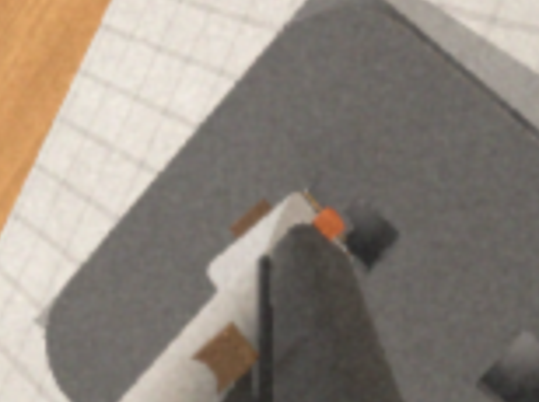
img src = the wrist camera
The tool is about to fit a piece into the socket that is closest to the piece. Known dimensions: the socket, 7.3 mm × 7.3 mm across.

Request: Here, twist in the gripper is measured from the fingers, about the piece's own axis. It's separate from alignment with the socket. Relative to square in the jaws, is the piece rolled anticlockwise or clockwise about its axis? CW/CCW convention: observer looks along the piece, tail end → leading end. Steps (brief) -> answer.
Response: Across its leading end, its midline runs from [297, 197] to [334, 242]
Square in the fingers, that would run from [294, 200] to [336, 240]
So it's rolled about 8° clockwise
=> Clockwise
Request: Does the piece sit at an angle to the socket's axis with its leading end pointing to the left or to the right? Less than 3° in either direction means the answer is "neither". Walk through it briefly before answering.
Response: Leading end at [315, 220]
30 mm back along its center line: [247, 305]
If it were straight, that would be at [277, 332]
The difference has a component of 35.5 px to the left
At about 10.46 px/mm, that's 35.5 / 10.46 = 3.4 mm
Its tail end leans asin(3.4 / 30) = 7° that way, so its leading end points to the right
=> Right
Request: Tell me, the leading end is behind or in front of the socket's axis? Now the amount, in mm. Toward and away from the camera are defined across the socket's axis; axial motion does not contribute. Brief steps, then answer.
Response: Leading end at [315, 220], socket at [362, 237]
Gap along the axis ≈ 7.3 mm
Pushed straight in, it lands at [322, 200]
Its miss has a component of 23.6 px toward the viewer
Scale that way ≈ 7.35 px/mm
Offset = 23.6 / 7.35 = 3.2 mm
=> 3.2 mm in front
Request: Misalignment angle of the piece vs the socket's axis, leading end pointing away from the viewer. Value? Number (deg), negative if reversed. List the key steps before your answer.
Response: Leading end at [315, 220]
30 mm back along its center line: [247, 305]
If it were straight, that would be at [277, 332]
The difference has a component of 14.3 px toward the viewer
At about 9.87 px/mm, that's 14.3 / 9.87 = 1.4 mm
Its tail end leans asin(1.4 / 30) = 3° that way, so its leading end points away from the viewer
=> 3
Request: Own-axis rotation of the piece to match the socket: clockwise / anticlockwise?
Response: Anticlockwise
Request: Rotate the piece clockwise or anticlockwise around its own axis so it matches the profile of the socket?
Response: Anticlockwise
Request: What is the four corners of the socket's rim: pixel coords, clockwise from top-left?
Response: [359, 199], [402, 236], [366, 276], [323, 238]
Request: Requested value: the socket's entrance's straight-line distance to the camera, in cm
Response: 14.2 cm
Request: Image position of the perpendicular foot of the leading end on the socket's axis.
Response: [358, 259]
